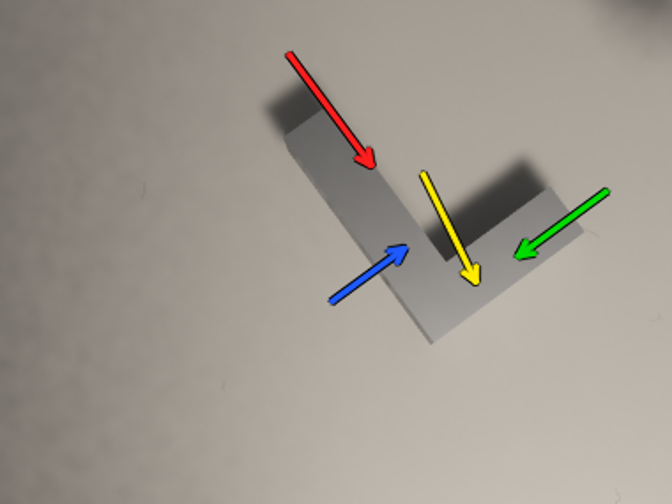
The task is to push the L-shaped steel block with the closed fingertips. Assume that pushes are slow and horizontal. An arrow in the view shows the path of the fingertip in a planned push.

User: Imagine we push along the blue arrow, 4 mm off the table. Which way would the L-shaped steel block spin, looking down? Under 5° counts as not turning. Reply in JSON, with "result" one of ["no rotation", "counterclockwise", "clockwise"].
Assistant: {"result": "no rotation"}

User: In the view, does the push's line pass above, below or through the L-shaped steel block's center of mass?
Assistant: Through it

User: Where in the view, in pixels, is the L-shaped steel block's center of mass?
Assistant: [424, 235]

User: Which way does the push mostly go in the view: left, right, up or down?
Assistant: right

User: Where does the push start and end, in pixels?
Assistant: From [332, 301] to [404, 248]
